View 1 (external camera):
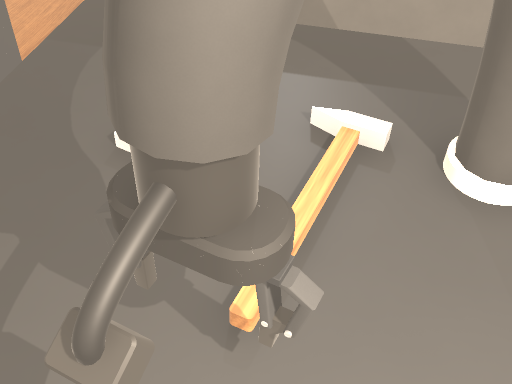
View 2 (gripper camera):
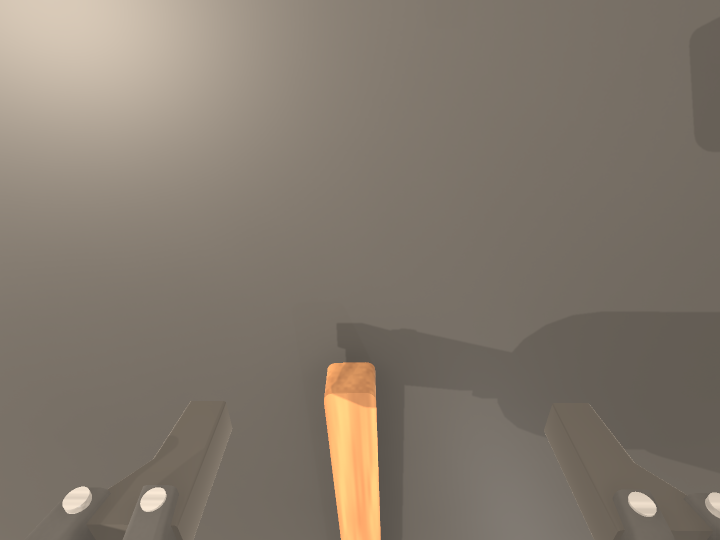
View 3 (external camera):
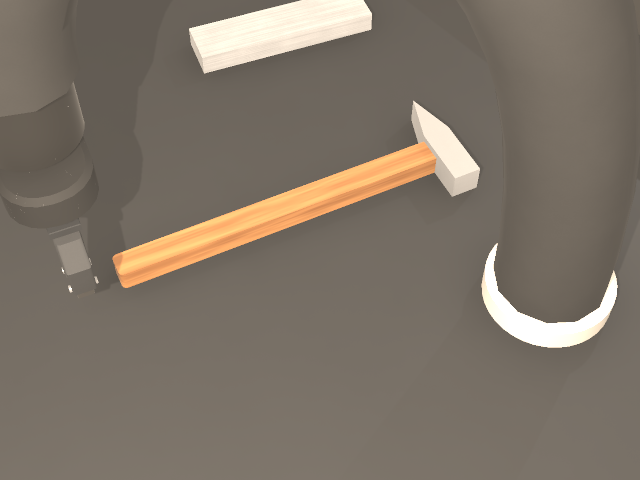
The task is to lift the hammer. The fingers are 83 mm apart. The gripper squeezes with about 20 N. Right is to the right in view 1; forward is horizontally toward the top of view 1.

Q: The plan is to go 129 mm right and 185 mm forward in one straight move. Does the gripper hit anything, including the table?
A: No
